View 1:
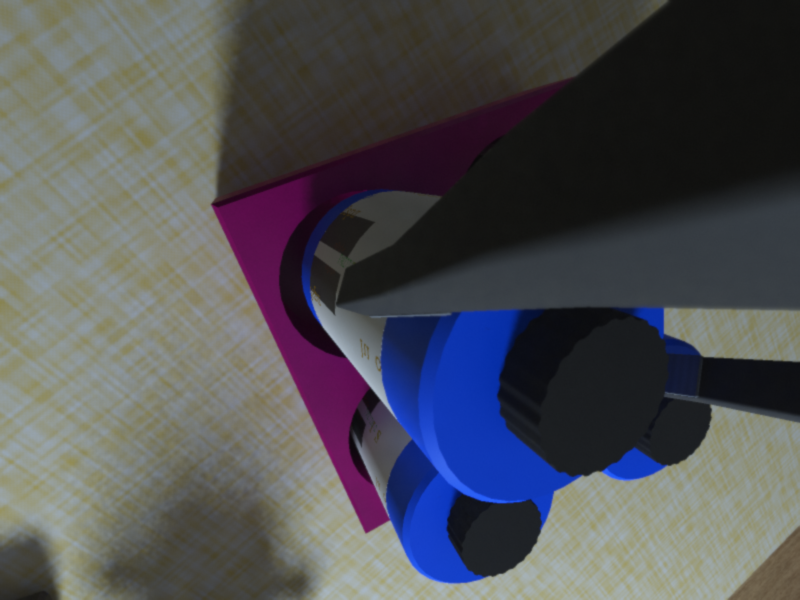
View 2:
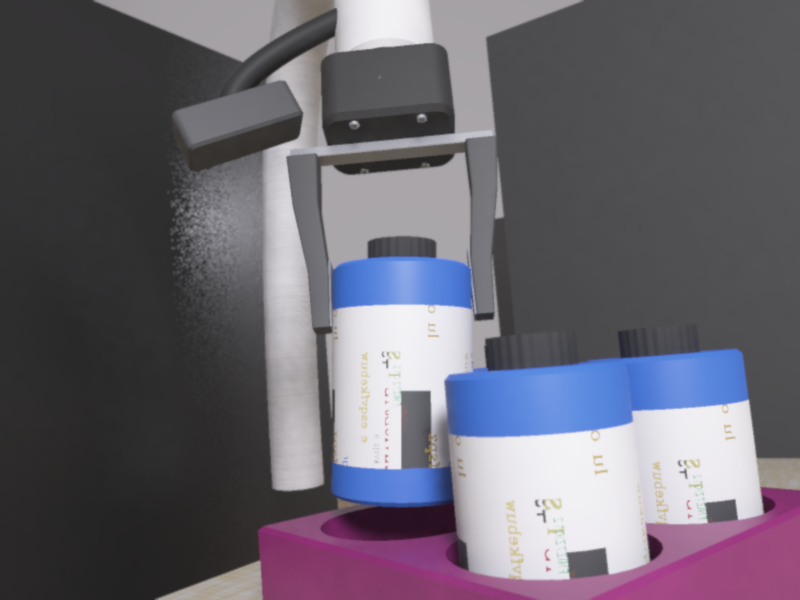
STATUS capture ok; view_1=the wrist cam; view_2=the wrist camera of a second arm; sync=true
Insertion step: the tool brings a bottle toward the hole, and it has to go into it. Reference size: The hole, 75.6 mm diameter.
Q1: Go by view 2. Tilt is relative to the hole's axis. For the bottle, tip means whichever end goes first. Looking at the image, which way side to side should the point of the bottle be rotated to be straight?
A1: Right
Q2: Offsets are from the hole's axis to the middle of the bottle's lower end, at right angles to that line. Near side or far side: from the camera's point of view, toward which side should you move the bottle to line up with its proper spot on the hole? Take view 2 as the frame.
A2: Near side
